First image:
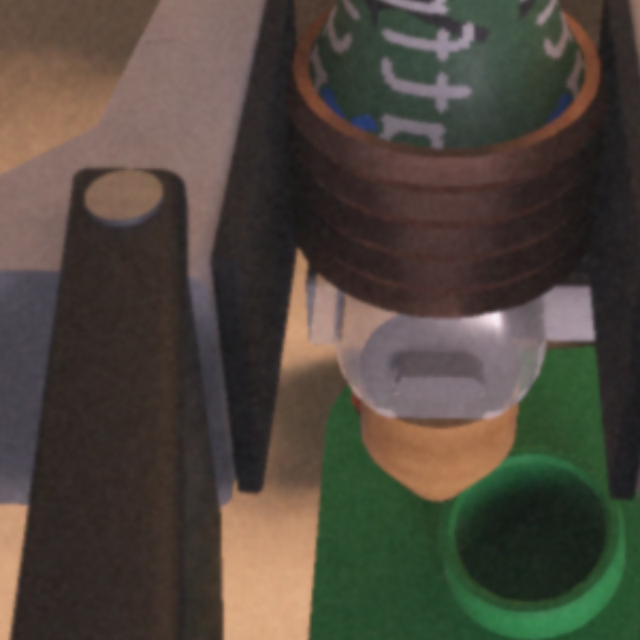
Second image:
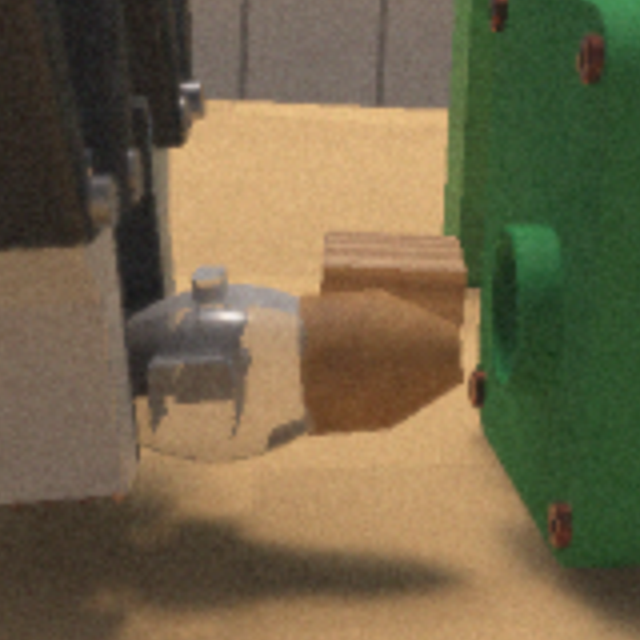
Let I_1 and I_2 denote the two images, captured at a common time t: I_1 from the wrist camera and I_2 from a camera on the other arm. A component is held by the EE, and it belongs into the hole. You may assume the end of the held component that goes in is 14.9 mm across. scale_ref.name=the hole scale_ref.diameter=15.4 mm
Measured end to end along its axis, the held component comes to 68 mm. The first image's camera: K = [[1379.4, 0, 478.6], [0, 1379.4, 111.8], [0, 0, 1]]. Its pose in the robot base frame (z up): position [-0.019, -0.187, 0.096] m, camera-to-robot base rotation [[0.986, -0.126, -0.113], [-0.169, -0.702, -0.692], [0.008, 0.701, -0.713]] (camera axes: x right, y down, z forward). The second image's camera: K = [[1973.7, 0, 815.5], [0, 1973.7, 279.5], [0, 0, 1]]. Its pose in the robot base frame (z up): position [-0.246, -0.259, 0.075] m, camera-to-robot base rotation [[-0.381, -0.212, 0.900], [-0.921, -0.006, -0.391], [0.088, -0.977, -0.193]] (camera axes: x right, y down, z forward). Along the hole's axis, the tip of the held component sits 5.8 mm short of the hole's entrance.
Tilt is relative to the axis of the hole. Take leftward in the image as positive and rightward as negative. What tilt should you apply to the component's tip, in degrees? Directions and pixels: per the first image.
-9°

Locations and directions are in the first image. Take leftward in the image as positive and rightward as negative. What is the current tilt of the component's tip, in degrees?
9°

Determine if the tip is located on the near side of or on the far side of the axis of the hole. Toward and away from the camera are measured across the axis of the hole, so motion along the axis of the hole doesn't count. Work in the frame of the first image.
far side

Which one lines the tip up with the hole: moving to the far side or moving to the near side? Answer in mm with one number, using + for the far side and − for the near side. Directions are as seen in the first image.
-4.3

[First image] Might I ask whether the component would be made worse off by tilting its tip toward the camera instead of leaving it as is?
Yes

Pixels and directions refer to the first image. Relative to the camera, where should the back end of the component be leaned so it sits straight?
Toward the camera
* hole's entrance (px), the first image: (529, 526)
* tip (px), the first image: (437, 475)
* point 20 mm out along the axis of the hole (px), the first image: (512, 415)
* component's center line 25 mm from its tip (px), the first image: (441, 297)
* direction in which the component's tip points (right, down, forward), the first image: [-0.03, 0.79, 0.61]
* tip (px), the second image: (461, 354)
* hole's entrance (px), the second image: (503, 310)
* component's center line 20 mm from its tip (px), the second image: (268, 368)
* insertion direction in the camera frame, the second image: [0.94, 0.02, 0.33]
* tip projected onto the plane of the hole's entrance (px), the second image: (516, 355)
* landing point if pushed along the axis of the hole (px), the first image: (444, 504)

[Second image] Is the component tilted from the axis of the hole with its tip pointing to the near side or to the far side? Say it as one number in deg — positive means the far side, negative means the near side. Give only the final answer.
-9

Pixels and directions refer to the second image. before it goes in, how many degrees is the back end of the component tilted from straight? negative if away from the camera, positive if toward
-9°
